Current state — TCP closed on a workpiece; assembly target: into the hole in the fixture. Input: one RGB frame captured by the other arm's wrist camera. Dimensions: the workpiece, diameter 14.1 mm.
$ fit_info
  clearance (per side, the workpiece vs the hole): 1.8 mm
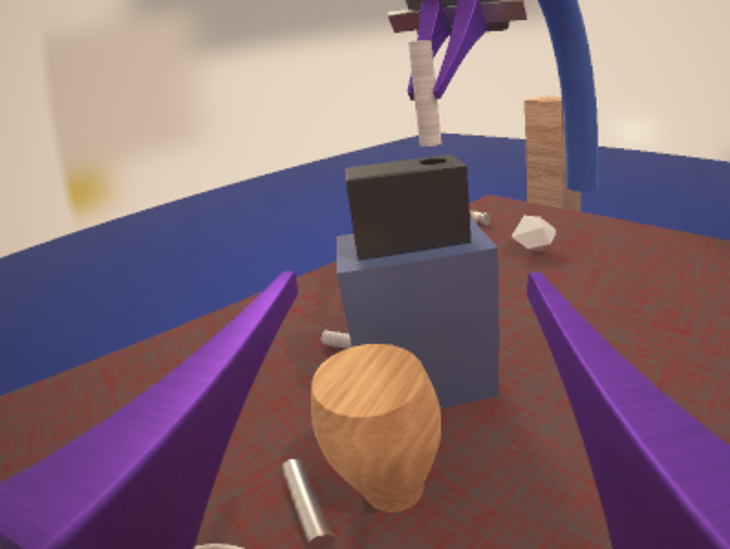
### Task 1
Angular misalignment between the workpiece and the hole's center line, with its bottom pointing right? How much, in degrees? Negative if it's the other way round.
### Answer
+1
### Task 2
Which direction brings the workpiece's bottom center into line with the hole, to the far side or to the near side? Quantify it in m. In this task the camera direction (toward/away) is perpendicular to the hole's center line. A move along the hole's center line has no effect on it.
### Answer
Can't tell exactly from this view: somewhere between 0.0200 m to the near side and 0.0030 m to the far side. A closer look or another angle would help.
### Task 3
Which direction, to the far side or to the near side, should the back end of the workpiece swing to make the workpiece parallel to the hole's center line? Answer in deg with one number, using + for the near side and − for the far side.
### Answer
-1
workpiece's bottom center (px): (430, 143)
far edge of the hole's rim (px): (432, 158)
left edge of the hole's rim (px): (419, 162)
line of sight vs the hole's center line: 78 degrees
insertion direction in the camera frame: [0.09, 0.95, 0.29]
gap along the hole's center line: 0.0109 m
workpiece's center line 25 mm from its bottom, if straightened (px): (427, 105)
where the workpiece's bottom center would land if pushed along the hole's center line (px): (432, 160)
